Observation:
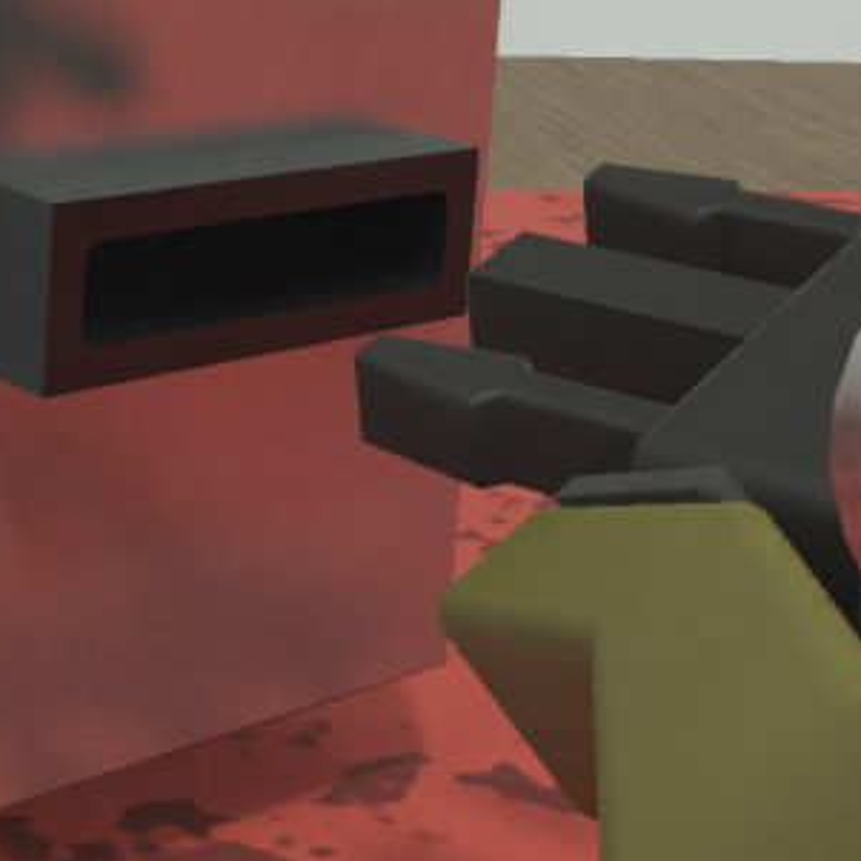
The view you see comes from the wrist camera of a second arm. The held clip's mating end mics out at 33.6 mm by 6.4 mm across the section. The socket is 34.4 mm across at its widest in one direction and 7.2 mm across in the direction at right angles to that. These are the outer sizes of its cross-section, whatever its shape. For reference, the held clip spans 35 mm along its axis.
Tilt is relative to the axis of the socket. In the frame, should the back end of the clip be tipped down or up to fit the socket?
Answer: down
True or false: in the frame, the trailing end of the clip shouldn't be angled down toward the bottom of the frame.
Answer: False
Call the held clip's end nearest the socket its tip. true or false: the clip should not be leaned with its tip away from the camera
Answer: false
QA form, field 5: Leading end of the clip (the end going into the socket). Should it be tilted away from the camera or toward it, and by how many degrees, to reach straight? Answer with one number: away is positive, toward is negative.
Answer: 10°
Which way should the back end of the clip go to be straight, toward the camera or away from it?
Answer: Toward the camera, by 10°.
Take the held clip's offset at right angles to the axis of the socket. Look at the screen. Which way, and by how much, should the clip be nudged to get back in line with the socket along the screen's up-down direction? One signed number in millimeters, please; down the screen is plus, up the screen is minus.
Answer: +2.6 mm
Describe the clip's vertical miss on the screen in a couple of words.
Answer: Too far up
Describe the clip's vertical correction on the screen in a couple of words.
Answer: Move it down
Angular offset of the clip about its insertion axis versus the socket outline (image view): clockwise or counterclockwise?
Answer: counterclockwise
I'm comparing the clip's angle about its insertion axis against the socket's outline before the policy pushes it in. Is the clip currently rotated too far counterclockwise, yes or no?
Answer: Yes.
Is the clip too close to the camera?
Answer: Yes.
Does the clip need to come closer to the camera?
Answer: No.
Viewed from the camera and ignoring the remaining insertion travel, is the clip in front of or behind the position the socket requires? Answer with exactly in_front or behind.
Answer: in_front
